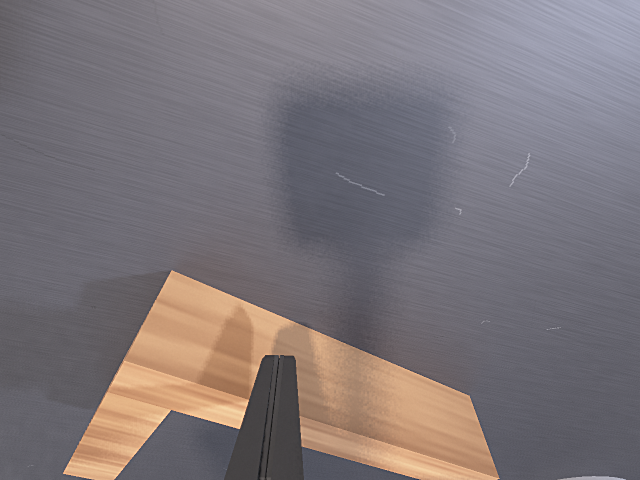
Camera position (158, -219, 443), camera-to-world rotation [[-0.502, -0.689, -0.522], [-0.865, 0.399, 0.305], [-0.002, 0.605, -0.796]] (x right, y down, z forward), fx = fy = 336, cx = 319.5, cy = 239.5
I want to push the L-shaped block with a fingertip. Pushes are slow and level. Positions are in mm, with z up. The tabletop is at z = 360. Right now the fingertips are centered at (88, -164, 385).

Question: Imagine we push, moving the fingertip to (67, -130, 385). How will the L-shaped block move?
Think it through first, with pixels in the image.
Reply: The push goes from (279, 358) to (233, 415).
In the image, it goes mostly down.
The center of mass is at (266, 395). Projected to the push's height, it's at (263, 418).
The push's line passes left of the center of mass.
Pushing down, left of the center of mass, turns it counterclockwise.
Answer: It slides, and turns counterclockwise by about 20° (seen from above).
